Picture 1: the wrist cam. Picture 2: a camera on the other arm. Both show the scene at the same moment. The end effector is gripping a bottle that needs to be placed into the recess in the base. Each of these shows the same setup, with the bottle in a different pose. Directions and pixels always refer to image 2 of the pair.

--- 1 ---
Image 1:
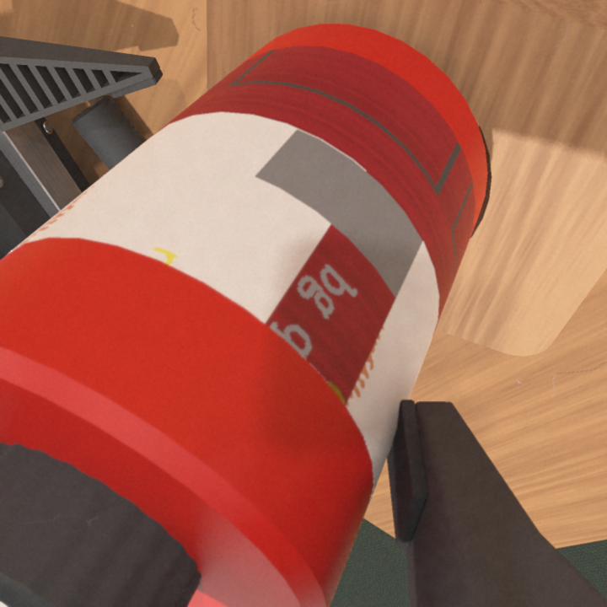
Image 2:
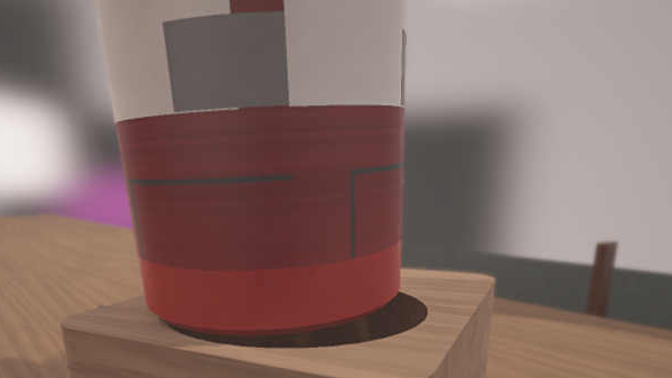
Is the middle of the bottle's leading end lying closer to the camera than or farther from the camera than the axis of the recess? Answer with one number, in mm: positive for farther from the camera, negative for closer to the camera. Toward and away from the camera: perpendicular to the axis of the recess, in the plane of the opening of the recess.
2.2
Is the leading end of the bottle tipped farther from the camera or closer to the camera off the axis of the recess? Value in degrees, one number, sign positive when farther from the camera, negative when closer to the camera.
4
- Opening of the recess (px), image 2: [295, 305]

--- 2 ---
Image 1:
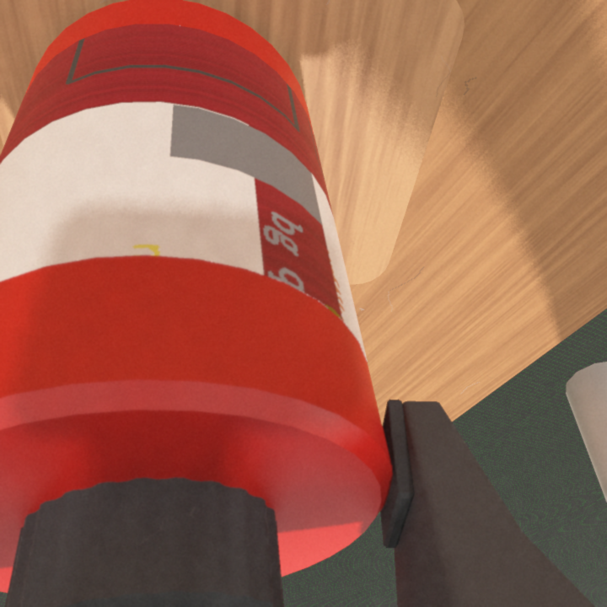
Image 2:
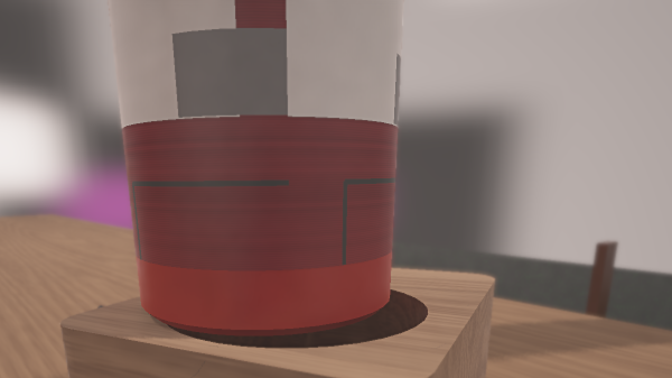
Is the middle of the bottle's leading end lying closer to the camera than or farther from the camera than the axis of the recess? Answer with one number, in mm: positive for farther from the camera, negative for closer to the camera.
4.8
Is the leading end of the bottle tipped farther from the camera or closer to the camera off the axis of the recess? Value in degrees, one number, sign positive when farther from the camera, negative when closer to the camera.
1
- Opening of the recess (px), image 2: [295, 305]

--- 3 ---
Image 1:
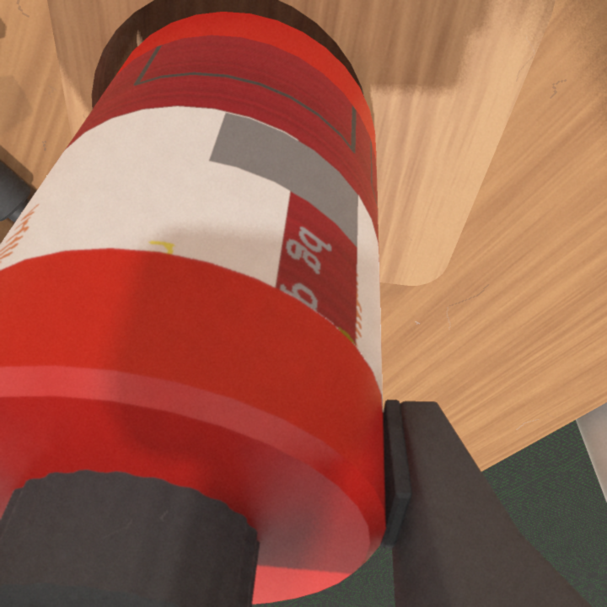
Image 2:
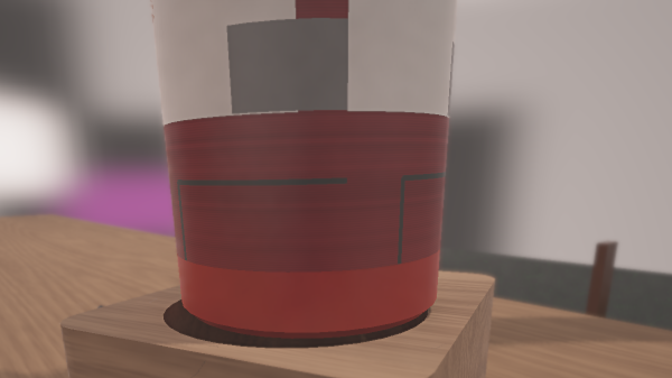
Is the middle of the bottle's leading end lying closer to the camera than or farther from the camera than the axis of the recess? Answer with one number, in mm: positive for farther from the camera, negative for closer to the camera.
1.9
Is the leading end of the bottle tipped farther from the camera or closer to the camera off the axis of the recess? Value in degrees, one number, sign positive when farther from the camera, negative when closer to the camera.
2
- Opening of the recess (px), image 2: [295, 305]
